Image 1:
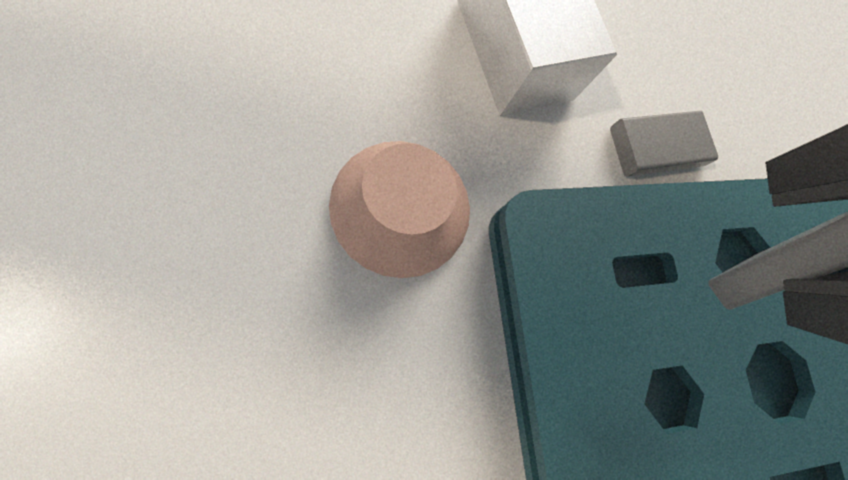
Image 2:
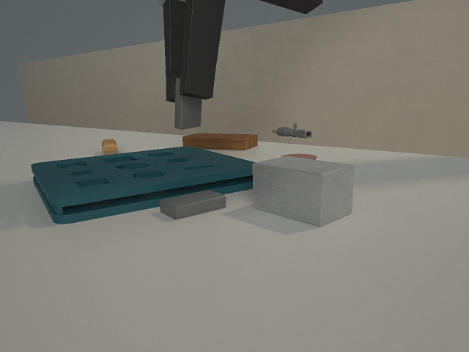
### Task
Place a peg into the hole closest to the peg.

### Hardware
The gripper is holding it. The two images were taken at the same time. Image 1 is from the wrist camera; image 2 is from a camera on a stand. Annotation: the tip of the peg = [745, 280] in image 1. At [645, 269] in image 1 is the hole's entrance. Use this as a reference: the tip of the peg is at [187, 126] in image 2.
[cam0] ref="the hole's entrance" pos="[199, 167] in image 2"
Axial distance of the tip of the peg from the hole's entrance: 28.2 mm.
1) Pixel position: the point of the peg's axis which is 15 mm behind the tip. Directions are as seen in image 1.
[804, 255]

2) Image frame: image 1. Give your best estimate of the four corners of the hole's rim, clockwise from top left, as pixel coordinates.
[610, 257], [672, 251], [679, 282], [617, 288]

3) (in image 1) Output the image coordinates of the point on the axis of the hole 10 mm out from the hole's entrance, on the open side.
[669, 263]

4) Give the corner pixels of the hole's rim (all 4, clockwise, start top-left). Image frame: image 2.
[182, 168], [209, 164], [215, 166], [188, 170]

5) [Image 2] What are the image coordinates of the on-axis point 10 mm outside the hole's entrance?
[198, 153]

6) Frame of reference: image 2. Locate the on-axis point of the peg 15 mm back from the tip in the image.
[188, 105]

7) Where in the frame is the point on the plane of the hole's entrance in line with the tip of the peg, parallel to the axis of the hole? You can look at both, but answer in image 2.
[190, 166]

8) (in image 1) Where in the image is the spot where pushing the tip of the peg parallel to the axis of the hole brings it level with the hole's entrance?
[661, 295]

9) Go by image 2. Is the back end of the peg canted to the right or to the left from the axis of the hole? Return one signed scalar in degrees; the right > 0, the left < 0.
5

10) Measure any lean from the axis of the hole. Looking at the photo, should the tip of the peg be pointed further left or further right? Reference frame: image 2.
It should be pointed further right.

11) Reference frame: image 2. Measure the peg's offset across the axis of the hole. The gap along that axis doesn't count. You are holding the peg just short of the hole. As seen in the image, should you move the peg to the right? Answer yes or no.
Yes

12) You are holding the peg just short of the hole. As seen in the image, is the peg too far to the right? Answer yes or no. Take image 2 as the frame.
No

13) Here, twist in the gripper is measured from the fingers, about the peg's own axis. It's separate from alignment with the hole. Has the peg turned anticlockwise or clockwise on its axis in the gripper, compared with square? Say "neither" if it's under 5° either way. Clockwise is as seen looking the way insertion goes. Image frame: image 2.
Anticlockwise

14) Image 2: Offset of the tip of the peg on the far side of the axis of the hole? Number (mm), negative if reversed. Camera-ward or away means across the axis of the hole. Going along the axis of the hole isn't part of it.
5.6

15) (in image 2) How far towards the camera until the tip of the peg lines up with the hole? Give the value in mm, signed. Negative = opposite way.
5.6

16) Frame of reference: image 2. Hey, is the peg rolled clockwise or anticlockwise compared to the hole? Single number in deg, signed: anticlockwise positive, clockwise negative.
18

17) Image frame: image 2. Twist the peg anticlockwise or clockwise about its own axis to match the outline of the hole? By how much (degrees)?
Clockwise, 18°

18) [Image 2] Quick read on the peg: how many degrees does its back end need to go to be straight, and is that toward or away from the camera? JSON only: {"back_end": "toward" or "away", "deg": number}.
{"back_end": "away", "deg": 10}

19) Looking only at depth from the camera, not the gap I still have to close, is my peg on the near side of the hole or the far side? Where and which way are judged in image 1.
It's on the far side.

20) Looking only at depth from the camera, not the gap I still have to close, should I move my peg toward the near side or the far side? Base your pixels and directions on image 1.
Toward the near side.

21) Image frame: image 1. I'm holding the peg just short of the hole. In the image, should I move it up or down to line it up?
up

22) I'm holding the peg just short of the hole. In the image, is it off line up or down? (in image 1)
down
